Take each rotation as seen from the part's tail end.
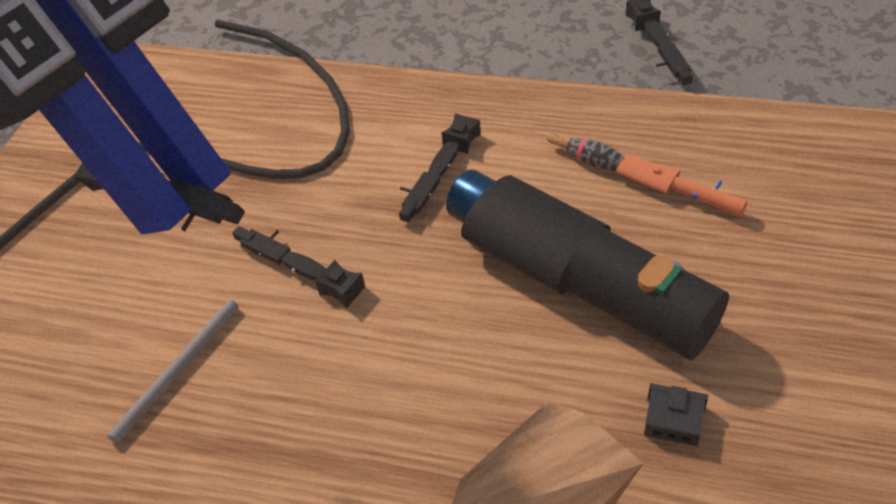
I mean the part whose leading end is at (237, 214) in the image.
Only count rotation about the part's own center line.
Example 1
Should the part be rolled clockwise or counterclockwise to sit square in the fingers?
counterclockwise
